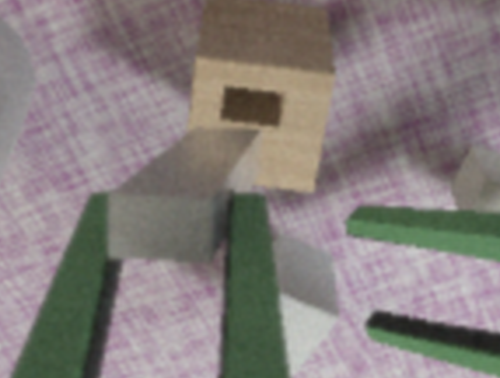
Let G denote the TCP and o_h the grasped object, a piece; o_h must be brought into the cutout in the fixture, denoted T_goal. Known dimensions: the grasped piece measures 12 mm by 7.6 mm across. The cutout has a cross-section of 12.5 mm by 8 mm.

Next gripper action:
Tilt the piece's rear end 5.9 degrees right and 21.2 degrees away from the camera, pivoting on its tip. Turn it 7.5 degrees clockwise, as seen from its rear end. Shift the piece 4.3 mm right and 3.2 mm away from the camera. Then slide it straight in.

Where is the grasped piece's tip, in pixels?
[227, 148]

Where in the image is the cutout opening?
[252, 106]

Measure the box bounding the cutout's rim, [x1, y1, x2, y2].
[219, 85, 285, 127]

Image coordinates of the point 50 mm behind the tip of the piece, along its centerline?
[181, 203]

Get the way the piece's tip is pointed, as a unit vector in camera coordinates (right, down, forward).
[0.08, -0.08, 0.99]

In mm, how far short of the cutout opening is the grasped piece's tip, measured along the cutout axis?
23.1 mm

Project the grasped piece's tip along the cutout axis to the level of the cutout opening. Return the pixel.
[231, 91]
